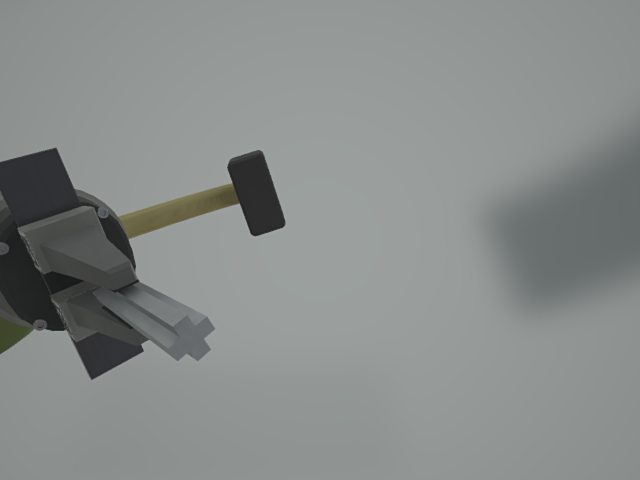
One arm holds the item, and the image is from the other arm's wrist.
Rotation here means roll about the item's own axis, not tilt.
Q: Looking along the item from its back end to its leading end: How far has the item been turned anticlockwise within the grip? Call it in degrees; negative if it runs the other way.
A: -12.5
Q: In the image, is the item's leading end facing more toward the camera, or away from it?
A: Toward
